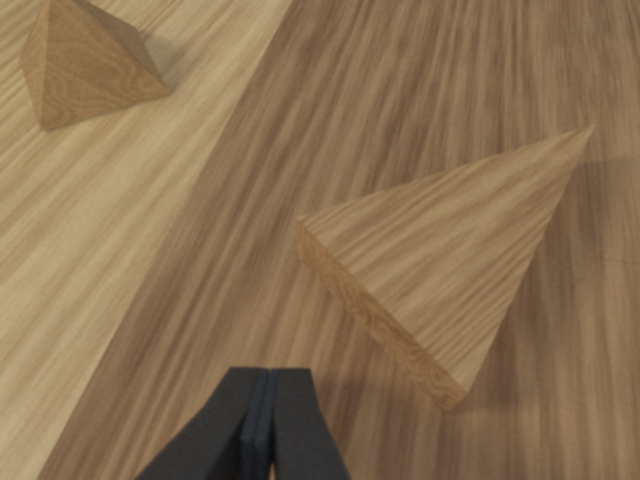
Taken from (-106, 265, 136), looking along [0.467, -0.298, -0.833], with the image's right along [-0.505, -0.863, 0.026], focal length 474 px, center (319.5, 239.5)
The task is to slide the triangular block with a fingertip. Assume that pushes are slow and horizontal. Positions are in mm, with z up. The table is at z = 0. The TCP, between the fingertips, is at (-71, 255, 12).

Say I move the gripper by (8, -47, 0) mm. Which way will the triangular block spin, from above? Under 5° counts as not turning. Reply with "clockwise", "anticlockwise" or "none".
none

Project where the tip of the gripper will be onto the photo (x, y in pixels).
(400, 286)
